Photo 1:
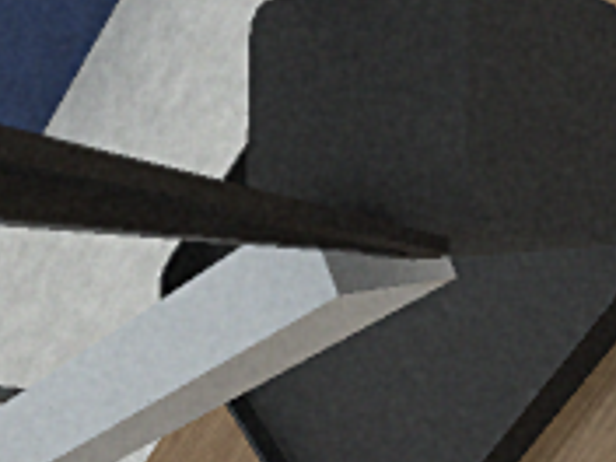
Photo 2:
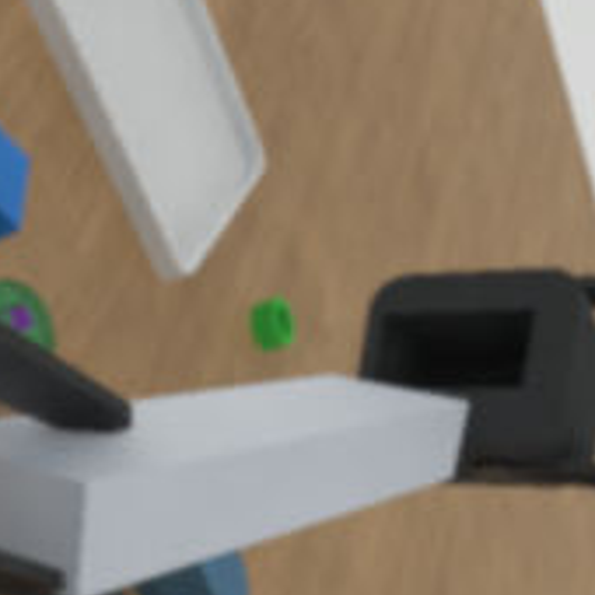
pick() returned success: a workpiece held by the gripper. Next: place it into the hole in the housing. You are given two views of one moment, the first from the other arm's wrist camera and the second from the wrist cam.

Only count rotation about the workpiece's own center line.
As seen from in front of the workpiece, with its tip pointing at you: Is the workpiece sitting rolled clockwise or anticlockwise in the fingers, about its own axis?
Anticlockwise
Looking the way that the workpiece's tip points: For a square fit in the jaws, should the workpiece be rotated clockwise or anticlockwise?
Anticlockwise
